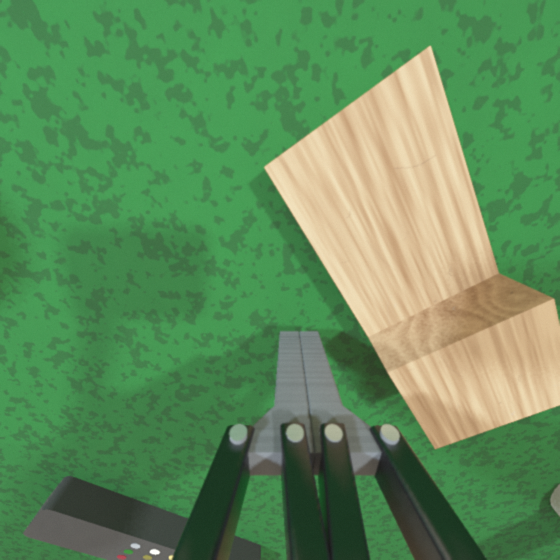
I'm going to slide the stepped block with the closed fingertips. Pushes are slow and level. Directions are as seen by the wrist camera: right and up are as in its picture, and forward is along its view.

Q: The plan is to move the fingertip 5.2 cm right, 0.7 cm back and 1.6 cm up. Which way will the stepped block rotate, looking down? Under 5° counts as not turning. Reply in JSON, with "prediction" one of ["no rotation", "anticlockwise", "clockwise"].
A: {"prediction": "no rotation"}

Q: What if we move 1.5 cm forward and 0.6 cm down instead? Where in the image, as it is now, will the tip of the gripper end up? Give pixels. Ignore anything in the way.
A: (295, 344)

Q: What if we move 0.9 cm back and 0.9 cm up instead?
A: (300, 324)
